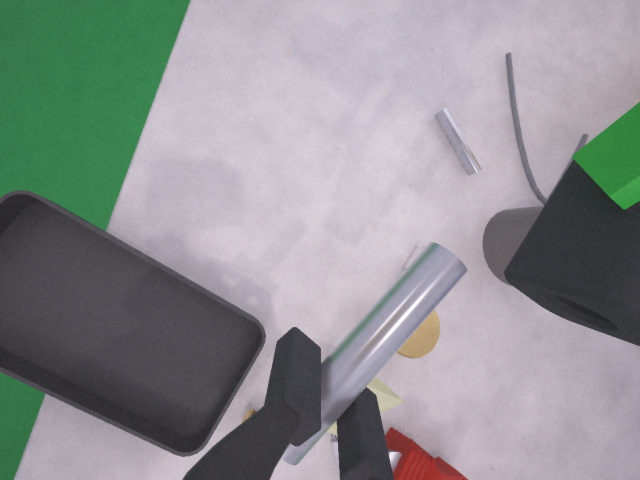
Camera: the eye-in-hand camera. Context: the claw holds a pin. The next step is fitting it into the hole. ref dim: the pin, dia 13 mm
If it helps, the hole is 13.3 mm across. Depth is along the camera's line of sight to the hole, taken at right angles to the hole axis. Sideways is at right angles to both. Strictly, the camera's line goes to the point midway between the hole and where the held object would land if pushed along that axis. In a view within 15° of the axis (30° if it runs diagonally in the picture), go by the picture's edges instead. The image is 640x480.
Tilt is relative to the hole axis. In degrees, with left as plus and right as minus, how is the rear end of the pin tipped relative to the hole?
+8°
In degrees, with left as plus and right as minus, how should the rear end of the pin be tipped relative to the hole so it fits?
-8°
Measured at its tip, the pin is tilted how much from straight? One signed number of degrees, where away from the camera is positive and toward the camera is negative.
+7°
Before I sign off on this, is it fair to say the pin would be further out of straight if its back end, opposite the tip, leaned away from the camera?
No
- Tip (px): [447, 257]
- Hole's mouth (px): [578, 311]
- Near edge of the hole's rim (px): [586, 309]
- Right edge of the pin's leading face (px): [467, 271]
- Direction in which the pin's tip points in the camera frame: [0.68, -0.73, 0.07]
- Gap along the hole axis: 4 mm
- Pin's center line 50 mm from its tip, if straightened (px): [353, 408]
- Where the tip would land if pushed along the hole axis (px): [455, 244]
